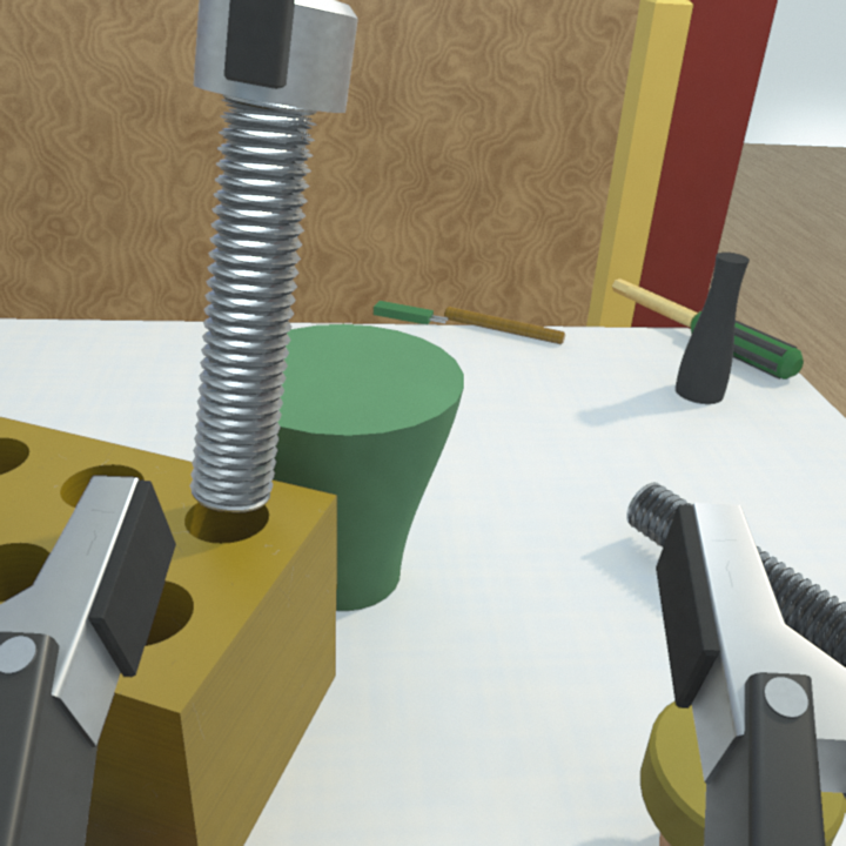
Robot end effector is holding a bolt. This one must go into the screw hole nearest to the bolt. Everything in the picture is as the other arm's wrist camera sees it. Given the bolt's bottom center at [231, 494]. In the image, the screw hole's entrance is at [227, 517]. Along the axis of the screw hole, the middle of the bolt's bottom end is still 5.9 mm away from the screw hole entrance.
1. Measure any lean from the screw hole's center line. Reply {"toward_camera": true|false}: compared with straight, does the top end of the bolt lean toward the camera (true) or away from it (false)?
{"toward_camera": false}

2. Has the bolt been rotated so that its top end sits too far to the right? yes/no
yes

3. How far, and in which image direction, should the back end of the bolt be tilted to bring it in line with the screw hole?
9° to the left

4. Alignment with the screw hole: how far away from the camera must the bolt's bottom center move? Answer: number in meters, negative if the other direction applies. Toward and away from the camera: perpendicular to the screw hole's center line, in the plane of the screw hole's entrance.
0.0004

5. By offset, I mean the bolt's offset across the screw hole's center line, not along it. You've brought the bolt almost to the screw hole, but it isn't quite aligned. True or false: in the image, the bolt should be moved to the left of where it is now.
True

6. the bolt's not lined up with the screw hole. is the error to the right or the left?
to the right

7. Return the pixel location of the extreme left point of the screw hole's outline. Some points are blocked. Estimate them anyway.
[184, 521]

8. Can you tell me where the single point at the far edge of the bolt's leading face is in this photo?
[229, 477]

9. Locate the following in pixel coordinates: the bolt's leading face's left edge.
[193, 493]

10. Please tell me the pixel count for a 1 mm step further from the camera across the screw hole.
3.0

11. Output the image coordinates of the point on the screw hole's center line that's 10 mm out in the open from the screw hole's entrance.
[224, 476]

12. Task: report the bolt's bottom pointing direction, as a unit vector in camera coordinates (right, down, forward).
[-0.17, 0.91, 0.38]

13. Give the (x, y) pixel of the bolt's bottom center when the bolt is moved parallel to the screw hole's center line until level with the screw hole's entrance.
[232, 518]
